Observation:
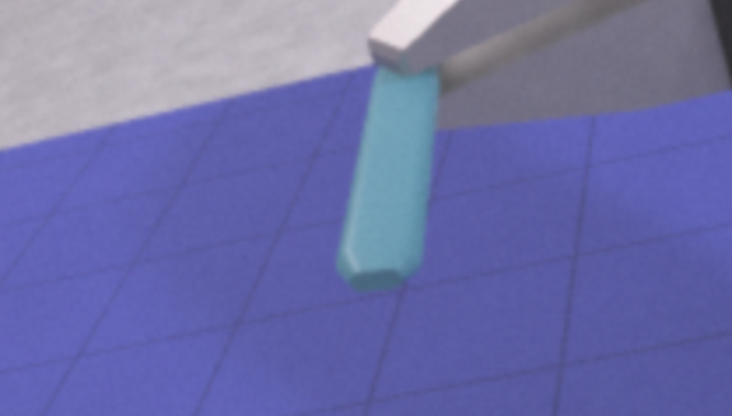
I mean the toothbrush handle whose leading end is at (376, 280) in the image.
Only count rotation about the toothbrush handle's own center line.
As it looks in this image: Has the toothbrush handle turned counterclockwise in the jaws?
no

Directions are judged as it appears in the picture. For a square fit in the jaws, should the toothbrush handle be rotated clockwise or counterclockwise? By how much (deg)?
10° counterclockwise

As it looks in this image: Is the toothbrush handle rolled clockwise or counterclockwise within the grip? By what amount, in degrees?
10° clockwise

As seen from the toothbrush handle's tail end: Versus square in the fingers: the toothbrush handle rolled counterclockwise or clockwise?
counterclockwise
